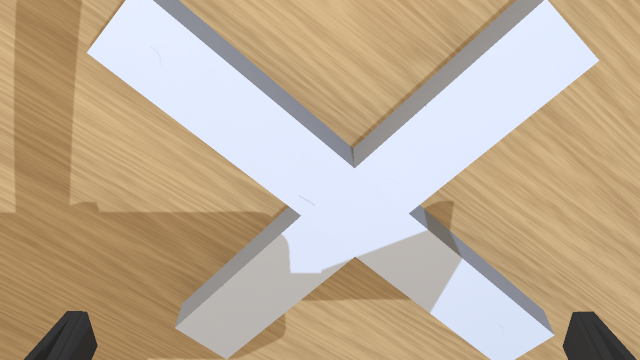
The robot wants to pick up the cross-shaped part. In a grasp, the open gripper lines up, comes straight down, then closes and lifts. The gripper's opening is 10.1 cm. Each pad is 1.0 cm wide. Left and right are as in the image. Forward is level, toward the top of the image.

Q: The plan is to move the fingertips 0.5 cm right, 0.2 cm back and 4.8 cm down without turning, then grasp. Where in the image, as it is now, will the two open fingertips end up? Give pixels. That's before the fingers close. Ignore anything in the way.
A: [171, 209] and [524, 208]

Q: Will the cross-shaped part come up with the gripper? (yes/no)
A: yes
